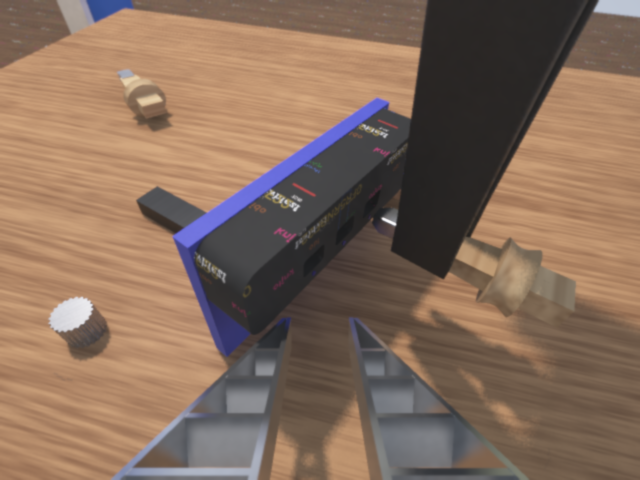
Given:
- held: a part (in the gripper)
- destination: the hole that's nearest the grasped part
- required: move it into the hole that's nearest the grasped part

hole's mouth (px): [371, 204]
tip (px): [375, 215]
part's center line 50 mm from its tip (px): [495, 271]
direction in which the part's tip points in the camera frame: [-0.84, -0.44, 0.31]
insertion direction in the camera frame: [-0.79, -0.48, 0.38]

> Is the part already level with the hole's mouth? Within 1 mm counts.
no
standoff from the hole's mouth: 4.4 mm
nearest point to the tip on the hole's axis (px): [380, 208]
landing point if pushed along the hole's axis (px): [366, 210]

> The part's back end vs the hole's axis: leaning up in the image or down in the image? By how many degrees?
up, 3°

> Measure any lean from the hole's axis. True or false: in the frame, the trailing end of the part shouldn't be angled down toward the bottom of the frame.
False

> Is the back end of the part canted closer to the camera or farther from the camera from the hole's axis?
farther

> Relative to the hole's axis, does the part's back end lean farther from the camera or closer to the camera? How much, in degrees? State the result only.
farther, 5°

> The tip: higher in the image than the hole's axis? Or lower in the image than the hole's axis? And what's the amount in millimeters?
lower, 3.4 mm

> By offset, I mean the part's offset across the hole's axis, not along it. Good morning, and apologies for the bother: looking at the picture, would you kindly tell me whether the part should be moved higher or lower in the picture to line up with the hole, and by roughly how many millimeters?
Higher, by 3.4 mm

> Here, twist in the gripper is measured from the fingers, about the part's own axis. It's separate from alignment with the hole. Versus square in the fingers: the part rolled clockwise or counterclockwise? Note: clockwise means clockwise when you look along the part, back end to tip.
clockwise

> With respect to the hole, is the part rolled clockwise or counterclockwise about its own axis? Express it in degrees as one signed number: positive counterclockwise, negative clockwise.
-6
